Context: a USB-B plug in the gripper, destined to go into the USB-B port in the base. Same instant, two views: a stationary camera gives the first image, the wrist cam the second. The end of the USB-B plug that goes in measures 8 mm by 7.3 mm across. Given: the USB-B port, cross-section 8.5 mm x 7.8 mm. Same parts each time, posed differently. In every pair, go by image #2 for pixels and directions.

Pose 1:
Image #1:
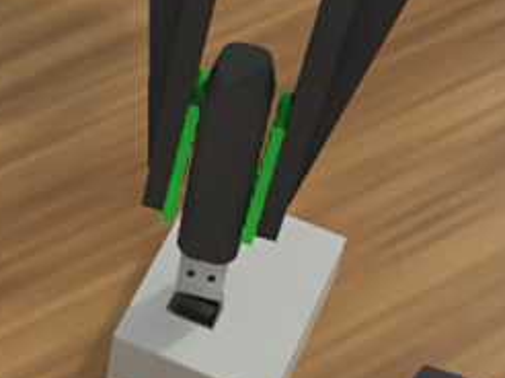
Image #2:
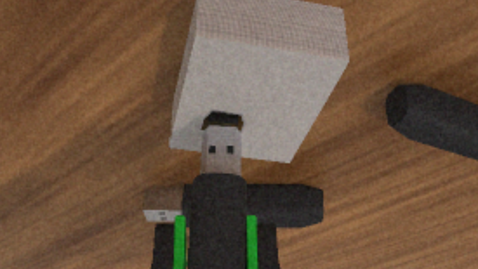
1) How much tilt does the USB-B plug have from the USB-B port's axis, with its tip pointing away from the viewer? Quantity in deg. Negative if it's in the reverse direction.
0.0
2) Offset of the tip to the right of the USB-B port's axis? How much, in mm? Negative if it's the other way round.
0
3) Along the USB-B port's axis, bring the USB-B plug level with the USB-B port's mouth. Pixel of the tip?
x=222, y=118
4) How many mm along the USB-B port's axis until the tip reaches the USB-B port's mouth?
4 mm

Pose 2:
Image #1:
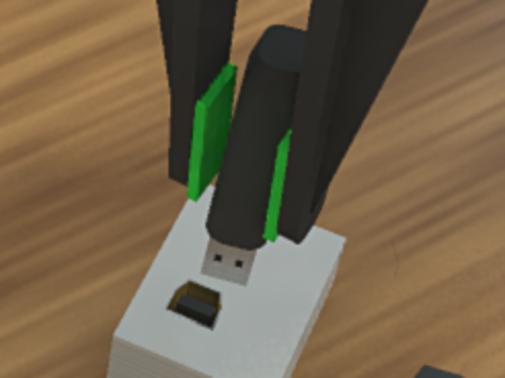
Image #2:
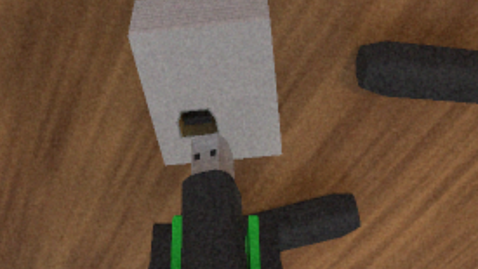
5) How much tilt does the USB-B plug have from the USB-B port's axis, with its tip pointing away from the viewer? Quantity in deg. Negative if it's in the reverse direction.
0.3
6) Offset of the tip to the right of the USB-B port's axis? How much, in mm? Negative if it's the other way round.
3
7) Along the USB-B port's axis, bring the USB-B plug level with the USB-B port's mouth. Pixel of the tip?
x=210, y=114
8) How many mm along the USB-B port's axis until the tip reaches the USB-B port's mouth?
10 mm

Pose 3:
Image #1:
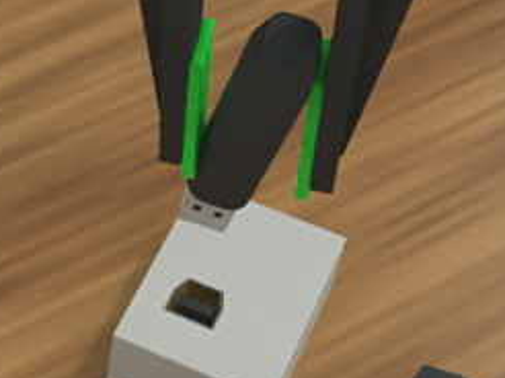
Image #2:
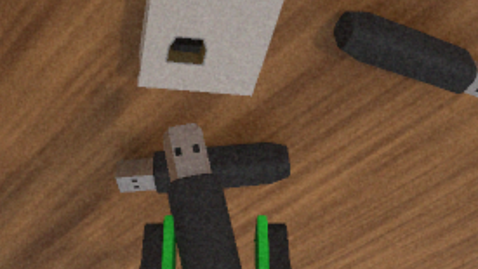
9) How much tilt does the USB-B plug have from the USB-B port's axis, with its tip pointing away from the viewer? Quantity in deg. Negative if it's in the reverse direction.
-12.4
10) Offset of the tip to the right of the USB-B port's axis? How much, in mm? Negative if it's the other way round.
-2
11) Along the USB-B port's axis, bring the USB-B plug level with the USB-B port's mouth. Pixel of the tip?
x=179, y=50
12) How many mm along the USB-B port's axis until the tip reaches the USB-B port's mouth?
25 mm

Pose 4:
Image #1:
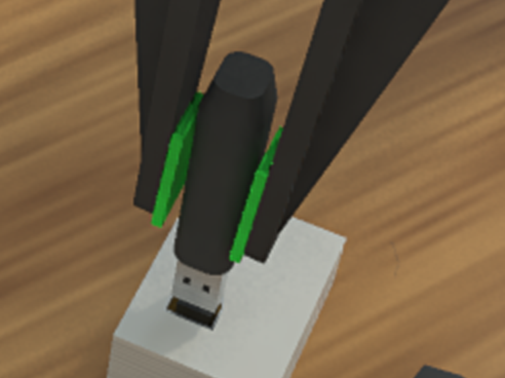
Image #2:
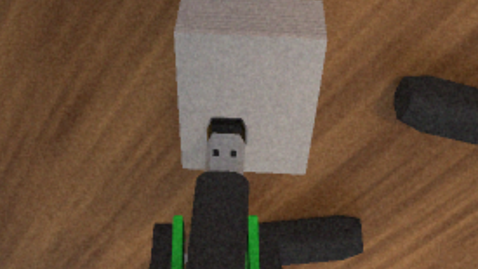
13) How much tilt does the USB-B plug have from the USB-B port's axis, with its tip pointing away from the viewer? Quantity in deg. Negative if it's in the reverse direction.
0.0
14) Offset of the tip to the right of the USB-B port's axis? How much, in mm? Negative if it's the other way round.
0
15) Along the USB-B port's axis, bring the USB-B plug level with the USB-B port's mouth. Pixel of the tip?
x=227, y=131
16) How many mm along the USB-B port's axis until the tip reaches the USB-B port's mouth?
4 mm
